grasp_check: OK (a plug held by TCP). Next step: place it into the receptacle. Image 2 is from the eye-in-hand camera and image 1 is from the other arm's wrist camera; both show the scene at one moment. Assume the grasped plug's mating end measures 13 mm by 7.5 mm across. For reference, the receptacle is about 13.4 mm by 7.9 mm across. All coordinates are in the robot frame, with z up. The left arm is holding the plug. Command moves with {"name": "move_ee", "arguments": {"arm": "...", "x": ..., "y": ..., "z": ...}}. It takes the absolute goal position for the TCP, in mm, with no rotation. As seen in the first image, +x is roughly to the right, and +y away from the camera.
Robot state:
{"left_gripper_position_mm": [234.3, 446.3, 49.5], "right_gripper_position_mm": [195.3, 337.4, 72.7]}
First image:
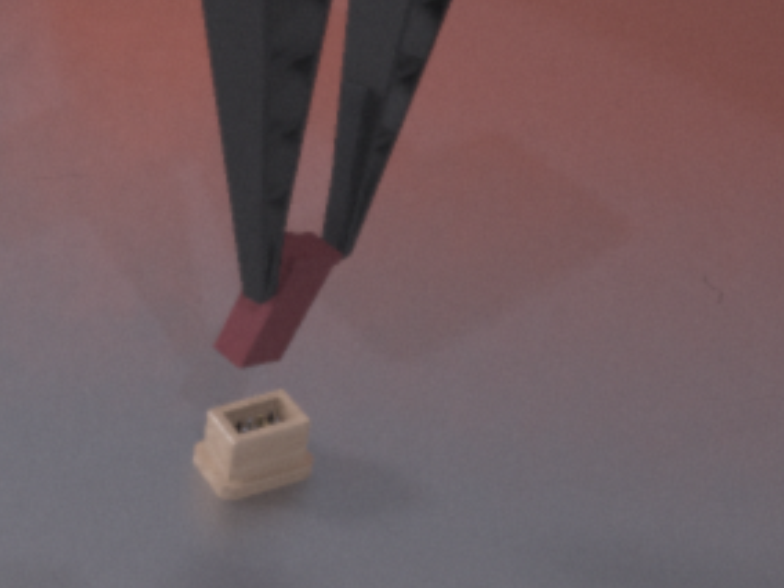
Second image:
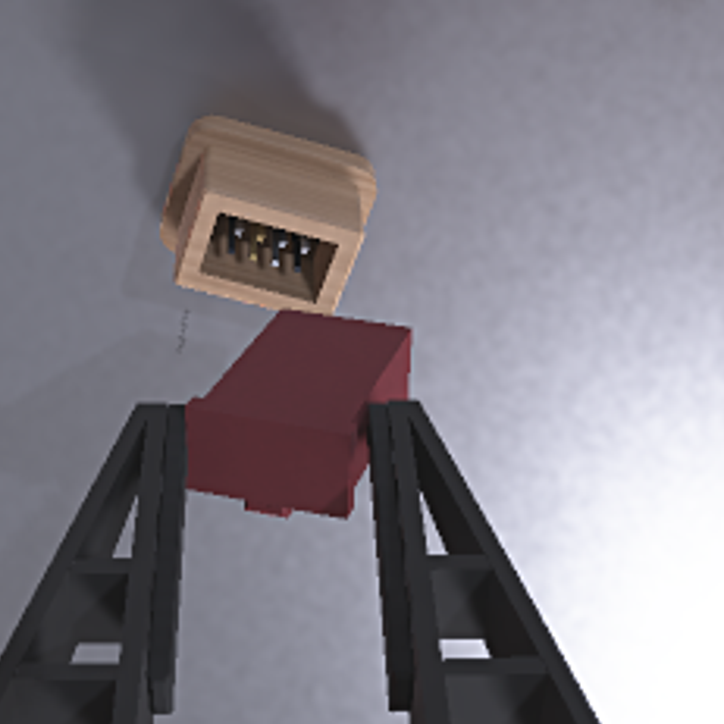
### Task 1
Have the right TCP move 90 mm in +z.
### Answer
{"name": "move_ee", "arguments": {"arm": "right", "x": 195.3, "y": 337.4, "z": 162.7}}
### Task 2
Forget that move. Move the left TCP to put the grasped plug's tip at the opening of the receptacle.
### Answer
{"name": "move_ee", "arguments": {"arm": "left", "x": 239.0, "y": 452.0, "z": 30.4}}
